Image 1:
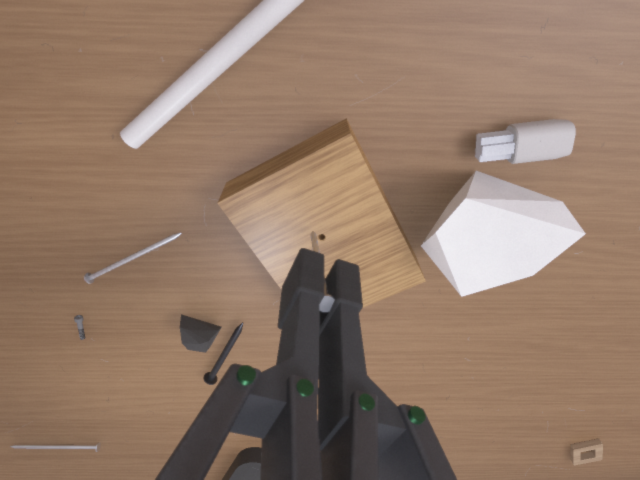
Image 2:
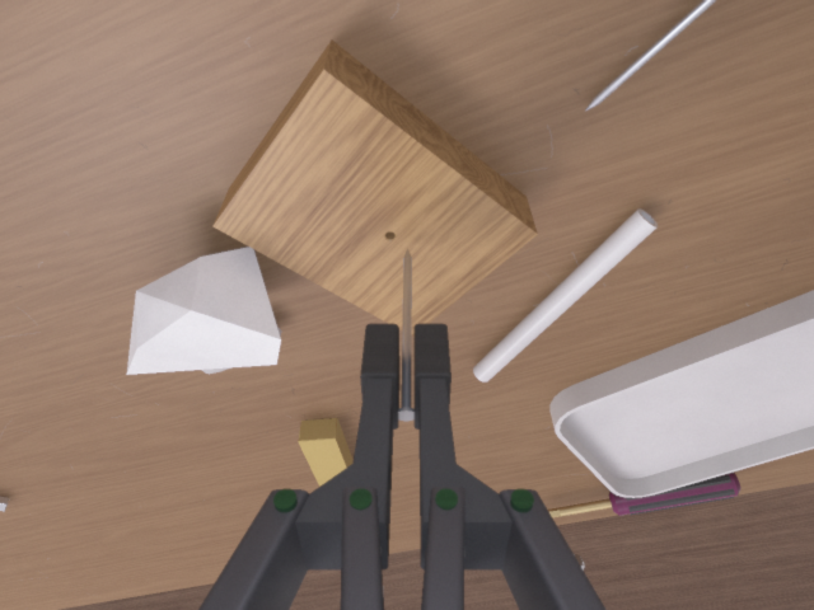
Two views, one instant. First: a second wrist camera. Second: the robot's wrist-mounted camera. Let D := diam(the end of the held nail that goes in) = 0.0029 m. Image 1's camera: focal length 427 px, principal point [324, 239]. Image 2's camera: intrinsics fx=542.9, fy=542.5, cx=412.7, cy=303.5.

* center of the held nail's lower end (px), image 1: [312, 231]
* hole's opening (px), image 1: [321, 237]
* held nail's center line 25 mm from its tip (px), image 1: [316, 254]
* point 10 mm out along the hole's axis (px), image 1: [322, 248]
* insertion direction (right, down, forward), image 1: [-0.03, -0.51, 0.86]
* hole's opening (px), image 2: [390, 236]
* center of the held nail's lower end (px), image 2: [407, 249]
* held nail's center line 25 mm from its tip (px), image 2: [407, 306]
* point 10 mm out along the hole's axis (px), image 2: [389, 254]
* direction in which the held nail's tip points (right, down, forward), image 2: [0.00, -0.79, 0.61]
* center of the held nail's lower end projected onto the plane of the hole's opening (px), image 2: [407, 243]
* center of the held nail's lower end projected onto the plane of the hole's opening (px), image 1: [312, 228]
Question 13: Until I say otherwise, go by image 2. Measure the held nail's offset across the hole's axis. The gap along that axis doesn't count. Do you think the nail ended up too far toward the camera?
No
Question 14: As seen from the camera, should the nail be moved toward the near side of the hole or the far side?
near
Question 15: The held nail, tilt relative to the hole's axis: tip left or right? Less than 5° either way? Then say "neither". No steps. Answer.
neither
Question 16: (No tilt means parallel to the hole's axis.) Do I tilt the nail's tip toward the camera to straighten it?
No.
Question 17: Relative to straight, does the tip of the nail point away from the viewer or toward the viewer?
toward
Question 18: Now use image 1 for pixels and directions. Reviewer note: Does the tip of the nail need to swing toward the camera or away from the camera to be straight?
The tip needs to swing 7° toward the camera.
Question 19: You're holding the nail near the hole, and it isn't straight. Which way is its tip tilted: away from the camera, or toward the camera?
away
